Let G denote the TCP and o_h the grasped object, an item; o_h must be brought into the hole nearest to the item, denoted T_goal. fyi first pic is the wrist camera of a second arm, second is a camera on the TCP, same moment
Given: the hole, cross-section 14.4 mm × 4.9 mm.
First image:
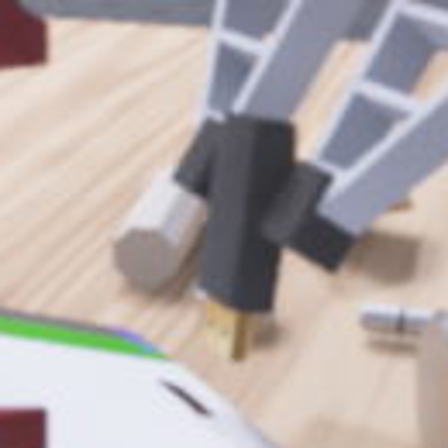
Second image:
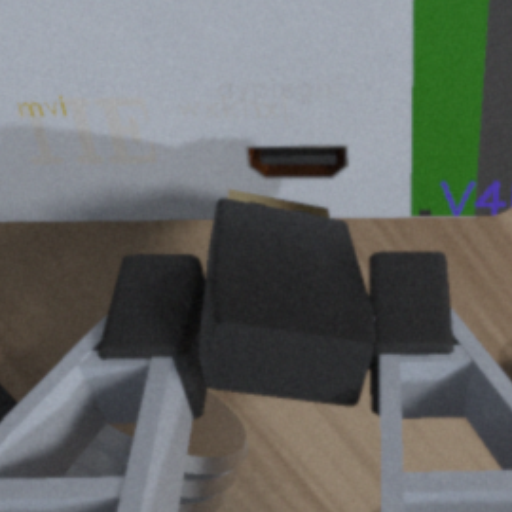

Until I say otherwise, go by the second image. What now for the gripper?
Swing the item's back end 5.7 degrees left and 11.2 degrees away from the camera, pivoting on its tip. Turn it 15.9 degrees counterclockwise, as seen from its back end. Move the item 1.9 mm right and 2.8 mm toward the camera. Then push it straight in.

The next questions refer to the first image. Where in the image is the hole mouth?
(186, 398)

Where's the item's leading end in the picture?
(226, 352)

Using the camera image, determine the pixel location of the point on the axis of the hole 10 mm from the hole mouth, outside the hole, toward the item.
(207, 347)

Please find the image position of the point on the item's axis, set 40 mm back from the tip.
(260, 123)

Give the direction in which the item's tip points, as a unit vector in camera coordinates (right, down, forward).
[-0.13, 0.97, 0.21]

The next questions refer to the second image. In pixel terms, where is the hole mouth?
(298, 162)

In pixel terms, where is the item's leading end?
(275, 212)

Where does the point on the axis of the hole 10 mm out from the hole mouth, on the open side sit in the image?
(292, 196)

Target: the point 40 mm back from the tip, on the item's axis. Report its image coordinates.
(289, 359)

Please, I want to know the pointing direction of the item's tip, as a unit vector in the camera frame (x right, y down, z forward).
[-0.16, -0.48, 0.86]

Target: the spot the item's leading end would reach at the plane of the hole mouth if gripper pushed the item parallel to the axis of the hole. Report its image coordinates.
(282, 176)

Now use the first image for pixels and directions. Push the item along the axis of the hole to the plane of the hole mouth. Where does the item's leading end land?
(204, 406)

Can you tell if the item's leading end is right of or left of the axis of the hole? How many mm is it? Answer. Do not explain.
right, 3.4 mm
